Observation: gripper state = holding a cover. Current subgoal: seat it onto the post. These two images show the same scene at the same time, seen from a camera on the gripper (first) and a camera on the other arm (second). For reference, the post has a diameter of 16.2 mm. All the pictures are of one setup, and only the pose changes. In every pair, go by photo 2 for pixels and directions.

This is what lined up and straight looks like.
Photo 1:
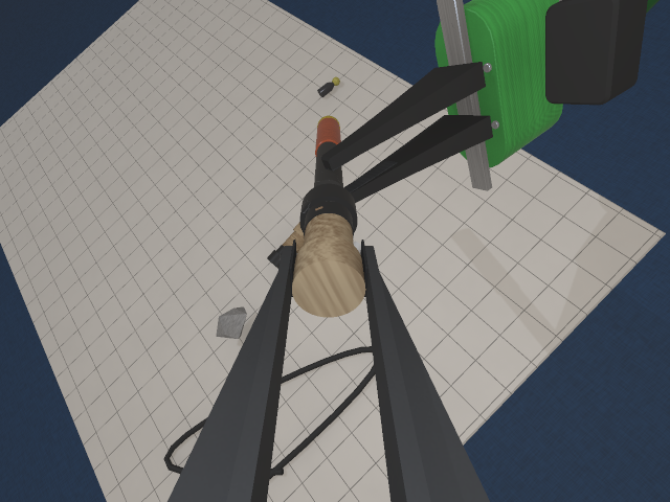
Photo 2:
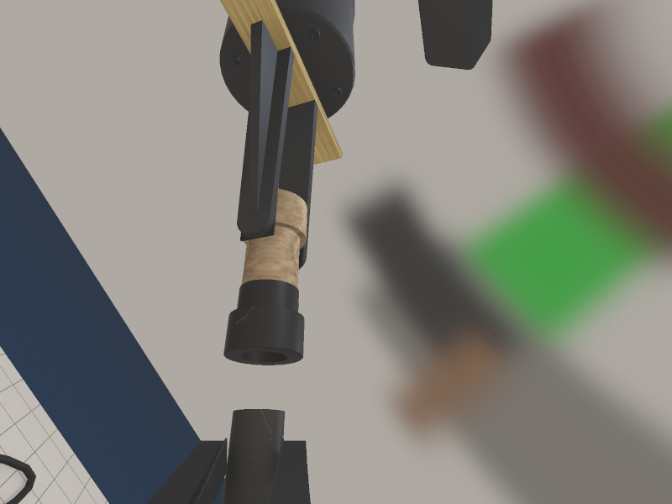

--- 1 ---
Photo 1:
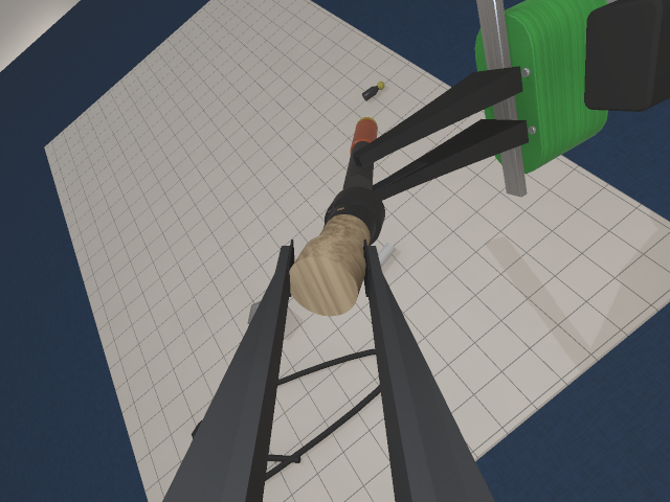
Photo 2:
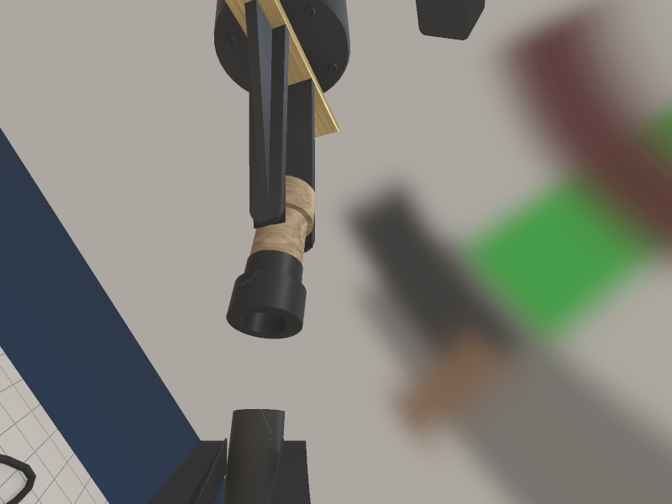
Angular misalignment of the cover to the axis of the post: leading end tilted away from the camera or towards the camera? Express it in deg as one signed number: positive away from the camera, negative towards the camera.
-7
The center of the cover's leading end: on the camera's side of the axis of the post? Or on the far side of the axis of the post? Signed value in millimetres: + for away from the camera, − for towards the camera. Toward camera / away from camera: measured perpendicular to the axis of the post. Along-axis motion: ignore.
-2.0
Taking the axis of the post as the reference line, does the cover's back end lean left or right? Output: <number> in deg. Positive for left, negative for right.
-5
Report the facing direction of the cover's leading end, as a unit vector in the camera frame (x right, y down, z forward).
[-0.05, 0.80, -0.59]

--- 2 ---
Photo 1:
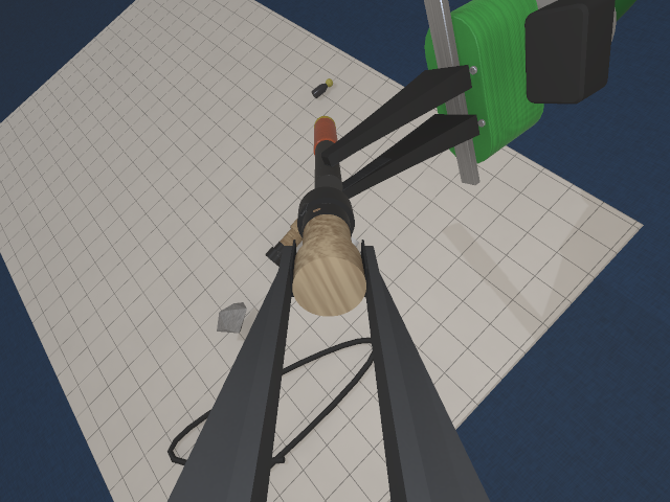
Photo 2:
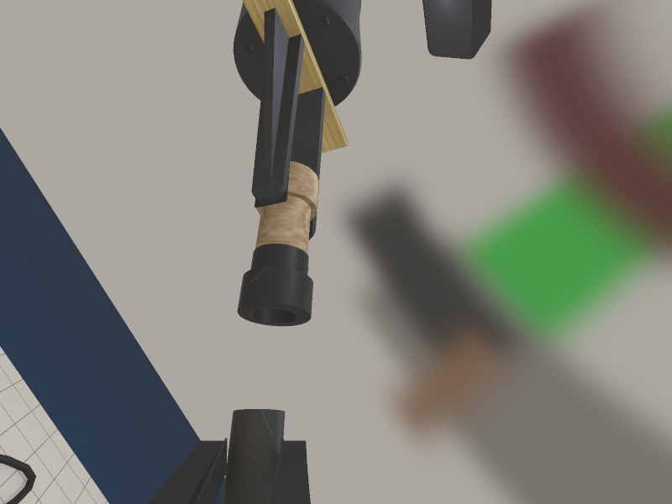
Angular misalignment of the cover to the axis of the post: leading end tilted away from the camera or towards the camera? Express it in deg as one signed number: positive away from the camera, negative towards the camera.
1
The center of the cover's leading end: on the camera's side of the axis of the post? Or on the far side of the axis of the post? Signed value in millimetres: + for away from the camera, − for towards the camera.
1.3
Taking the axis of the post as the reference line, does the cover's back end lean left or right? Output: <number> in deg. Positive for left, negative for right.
-2
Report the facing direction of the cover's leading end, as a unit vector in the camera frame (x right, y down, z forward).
[-0.03, 0.89, -0.46]

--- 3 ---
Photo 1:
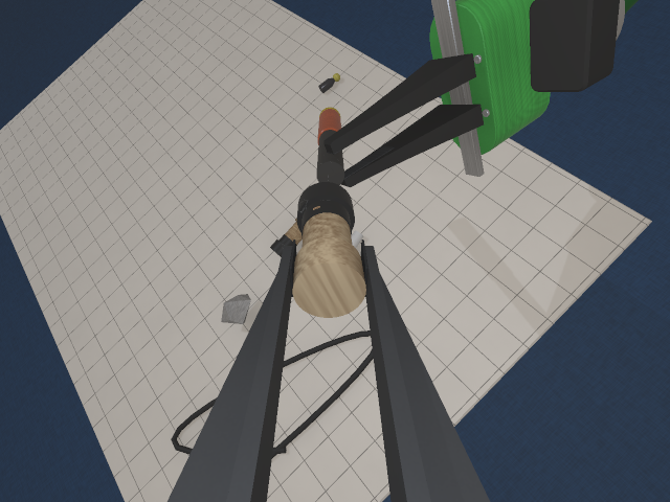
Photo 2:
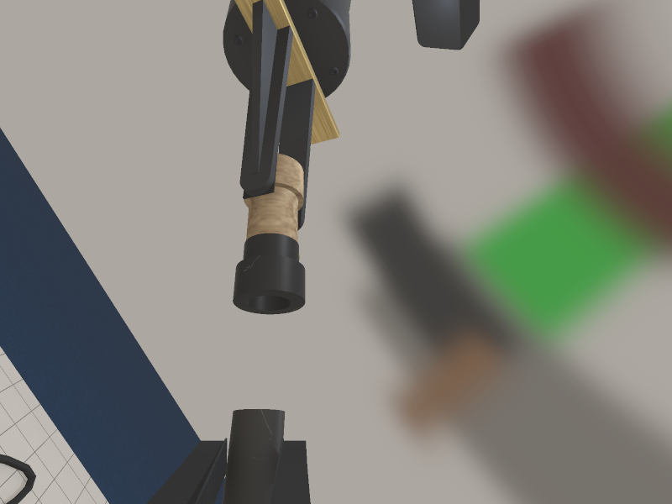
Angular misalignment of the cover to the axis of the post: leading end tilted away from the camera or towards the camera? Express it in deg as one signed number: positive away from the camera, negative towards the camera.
1
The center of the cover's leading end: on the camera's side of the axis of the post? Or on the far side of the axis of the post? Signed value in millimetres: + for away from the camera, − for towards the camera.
3.0
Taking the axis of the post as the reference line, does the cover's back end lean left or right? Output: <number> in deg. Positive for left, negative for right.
2
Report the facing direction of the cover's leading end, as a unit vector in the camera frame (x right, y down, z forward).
[0.04, 0.89, -0.46]
